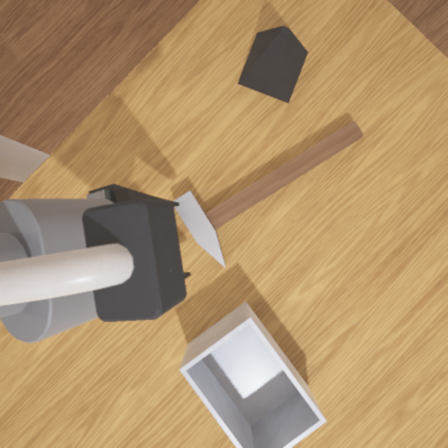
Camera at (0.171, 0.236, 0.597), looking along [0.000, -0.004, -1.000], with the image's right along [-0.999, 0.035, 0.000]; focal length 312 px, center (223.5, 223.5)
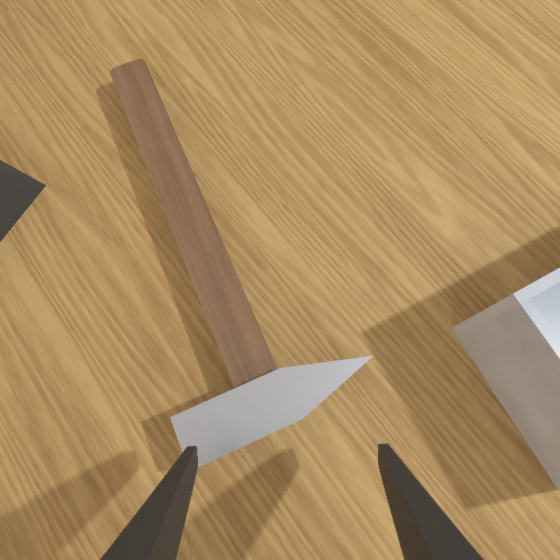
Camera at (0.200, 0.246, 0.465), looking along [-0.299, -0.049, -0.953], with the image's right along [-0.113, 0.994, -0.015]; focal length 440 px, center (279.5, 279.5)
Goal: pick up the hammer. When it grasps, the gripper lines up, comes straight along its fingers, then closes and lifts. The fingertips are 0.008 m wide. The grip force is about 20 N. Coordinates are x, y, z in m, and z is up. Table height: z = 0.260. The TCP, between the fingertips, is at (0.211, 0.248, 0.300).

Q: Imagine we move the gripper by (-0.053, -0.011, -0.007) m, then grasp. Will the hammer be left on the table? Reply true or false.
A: true

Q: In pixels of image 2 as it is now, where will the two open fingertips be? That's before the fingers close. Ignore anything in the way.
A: (196, 309) and (353, 306)

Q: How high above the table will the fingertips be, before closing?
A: 0.033 m
